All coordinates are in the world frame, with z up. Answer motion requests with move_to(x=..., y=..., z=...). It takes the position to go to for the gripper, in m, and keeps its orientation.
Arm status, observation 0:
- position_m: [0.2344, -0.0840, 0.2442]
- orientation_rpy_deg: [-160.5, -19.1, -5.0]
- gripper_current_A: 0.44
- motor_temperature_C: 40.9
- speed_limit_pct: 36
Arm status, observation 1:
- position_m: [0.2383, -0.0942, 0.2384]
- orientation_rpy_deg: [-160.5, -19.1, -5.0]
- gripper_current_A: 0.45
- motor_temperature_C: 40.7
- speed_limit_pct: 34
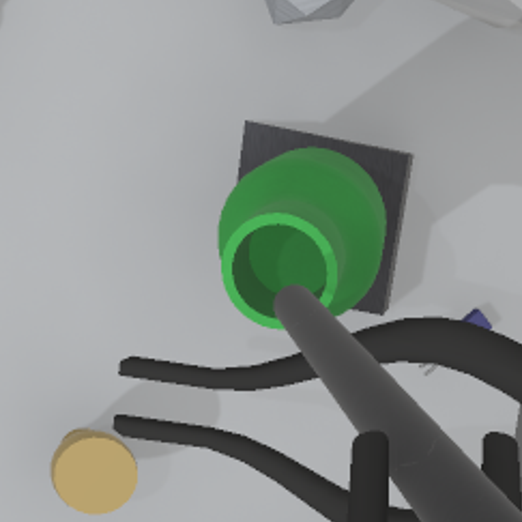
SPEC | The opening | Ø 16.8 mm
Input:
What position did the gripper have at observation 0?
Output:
[0.2344, -0.0840, 0.2442]

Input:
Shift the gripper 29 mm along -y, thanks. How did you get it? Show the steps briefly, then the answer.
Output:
Now at [0.2383, -0.0942, 0.2384]
Move by [0.0000, -0.0290, 0.0000]
x: 0.2383 + 0.0000 = 0.2383
y: -0.0942 - 0.0290 = -0.1232
z: 0.2384 + 0.0000 = 0.2384
Answer: move_to(x=0.2383, y=-0.1232, z=0.2384)
